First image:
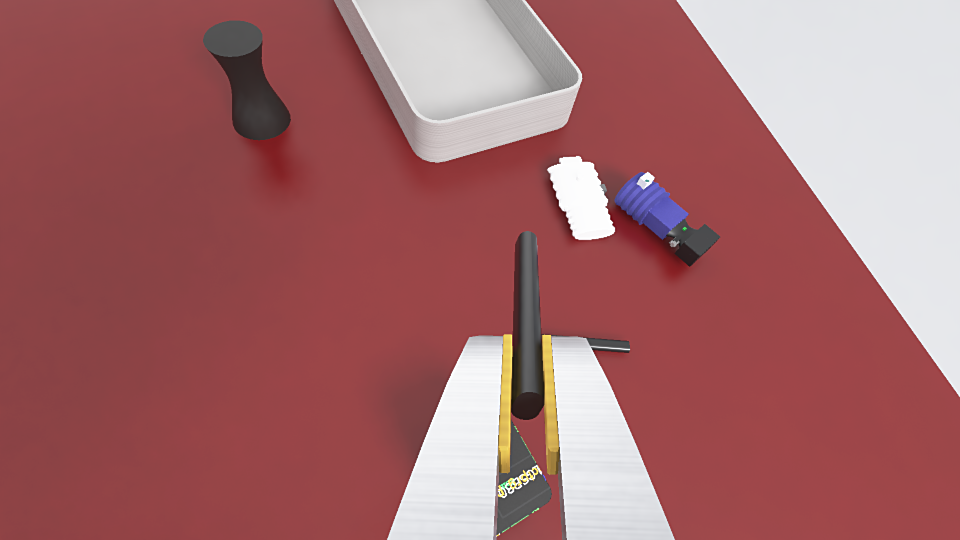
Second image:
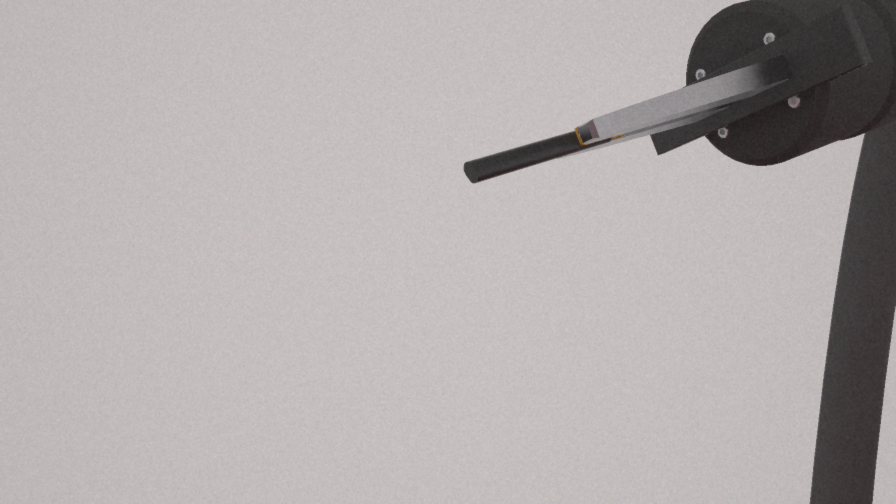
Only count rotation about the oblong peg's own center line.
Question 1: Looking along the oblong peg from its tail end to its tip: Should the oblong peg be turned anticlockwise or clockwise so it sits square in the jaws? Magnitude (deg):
anticlockwise, 22.0°
